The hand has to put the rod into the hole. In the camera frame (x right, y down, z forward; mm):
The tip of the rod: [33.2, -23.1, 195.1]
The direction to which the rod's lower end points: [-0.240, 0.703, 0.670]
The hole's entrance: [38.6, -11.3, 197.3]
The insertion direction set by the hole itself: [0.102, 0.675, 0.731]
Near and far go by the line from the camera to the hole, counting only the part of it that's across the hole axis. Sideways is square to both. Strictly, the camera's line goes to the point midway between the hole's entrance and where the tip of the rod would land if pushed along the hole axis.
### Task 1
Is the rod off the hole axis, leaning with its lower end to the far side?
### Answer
no
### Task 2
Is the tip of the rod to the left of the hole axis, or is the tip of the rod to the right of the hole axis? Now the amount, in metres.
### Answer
0.005 m left
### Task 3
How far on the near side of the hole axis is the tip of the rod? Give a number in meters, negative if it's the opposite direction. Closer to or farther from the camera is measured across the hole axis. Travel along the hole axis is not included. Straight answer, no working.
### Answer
-0.006
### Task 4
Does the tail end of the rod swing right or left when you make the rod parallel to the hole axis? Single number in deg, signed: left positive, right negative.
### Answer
19
